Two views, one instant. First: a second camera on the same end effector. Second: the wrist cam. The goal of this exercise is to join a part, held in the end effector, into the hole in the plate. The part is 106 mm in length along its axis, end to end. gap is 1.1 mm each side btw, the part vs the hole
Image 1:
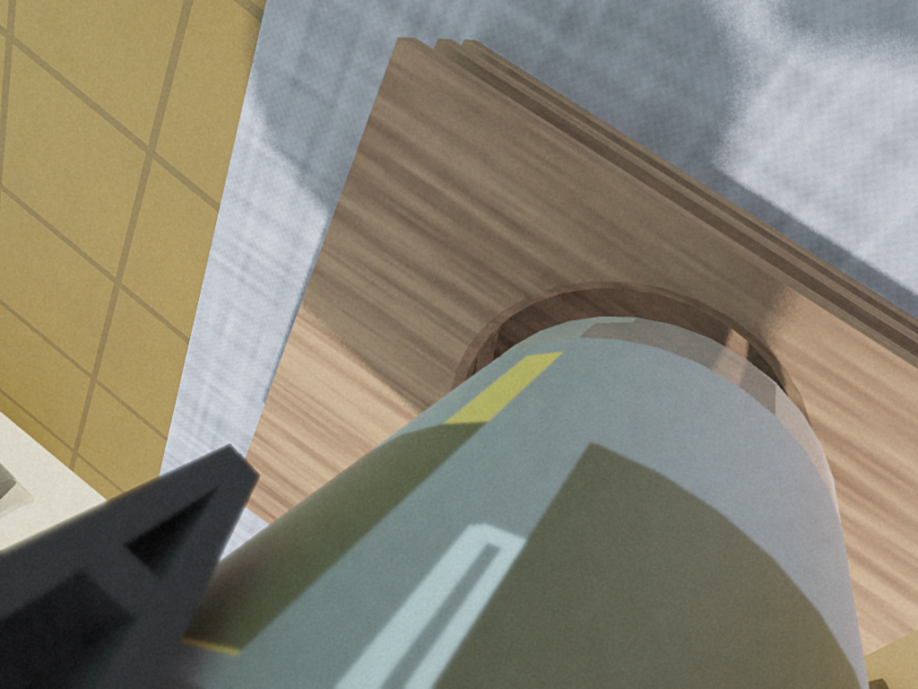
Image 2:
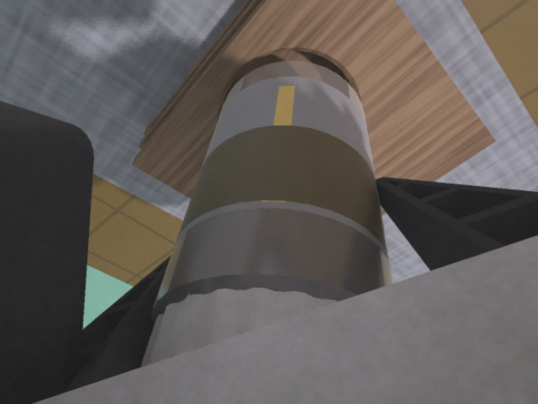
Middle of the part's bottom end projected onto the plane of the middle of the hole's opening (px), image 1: (633, 445)
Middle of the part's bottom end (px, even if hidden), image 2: (291, 127)
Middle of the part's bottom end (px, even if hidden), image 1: (624, 487)
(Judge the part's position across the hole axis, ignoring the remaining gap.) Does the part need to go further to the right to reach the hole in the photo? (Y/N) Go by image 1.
N
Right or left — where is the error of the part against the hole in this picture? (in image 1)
Right
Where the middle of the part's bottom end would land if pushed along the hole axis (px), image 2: (288, 113)
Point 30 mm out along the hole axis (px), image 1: (579, 562)
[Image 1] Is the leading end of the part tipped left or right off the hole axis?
Right
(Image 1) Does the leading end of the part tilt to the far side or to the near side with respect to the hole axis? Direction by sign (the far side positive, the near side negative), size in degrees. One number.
7.3
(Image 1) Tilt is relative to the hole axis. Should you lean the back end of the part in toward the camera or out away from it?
away
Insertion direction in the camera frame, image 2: [-0.06, -0.68, 0.73]
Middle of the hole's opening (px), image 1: (610, 447)
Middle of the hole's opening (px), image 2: (289, 121)
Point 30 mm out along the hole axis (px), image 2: (297, 159)
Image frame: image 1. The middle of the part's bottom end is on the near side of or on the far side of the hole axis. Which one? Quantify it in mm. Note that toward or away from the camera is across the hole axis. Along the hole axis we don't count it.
Near side, 1.9 mm
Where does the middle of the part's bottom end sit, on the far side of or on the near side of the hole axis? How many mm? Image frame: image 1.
Near side, 1.9 mm
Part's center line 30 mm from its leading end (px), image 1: (570, 604)
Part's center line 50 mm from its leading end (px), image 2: (284, 214)
